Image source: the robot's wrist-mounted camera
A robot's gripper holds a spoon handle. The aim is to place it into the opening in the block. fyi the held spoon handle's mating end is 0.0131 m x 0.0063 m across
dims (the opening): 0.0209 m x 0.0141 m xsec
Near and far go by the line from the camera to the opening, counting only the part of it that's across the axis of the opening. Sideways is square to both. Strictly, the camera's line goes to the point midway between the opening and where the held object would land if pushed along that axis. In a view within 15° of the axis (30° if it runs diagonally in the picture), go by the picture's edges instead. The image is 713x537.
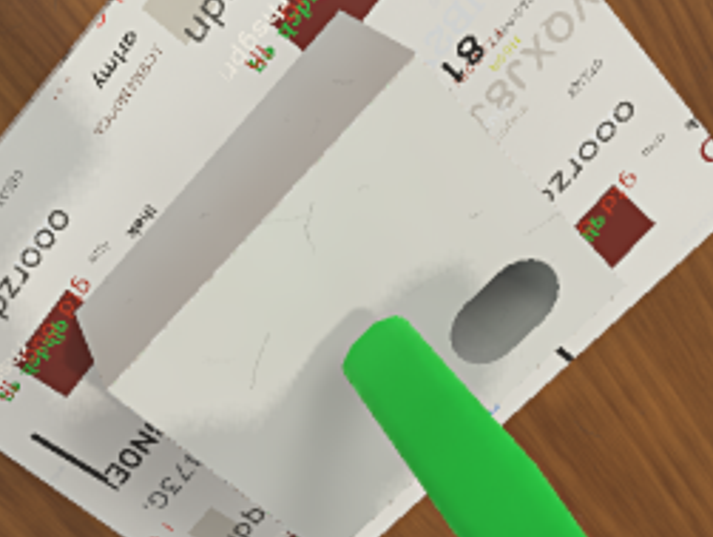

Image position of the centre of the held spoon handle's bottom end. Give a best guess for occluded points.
(369, 340)

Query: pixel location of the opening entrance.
(504, 312)

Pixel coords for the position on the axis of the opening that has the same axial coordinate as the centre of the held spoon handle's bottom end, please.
(527, 333)

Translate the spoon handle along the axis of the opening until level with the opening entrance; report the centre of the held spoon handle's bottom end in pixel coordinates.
(351, 320)

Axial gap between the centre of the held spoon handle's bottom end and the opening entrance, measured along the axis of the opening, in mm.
9.0 mm

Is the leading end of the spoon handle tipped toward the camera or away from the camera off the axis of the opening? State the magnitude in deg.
away, 5°

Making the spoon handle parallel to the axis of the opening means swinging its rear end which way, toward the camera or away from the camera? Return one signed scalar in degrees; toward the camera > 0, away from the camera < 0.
-5

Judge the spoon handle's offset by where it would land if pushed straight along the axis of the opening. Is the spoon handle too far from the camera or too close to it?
Too close to the camera, by 21.0 mm.

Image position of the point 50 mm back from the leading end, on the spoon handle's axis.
(475, 475)
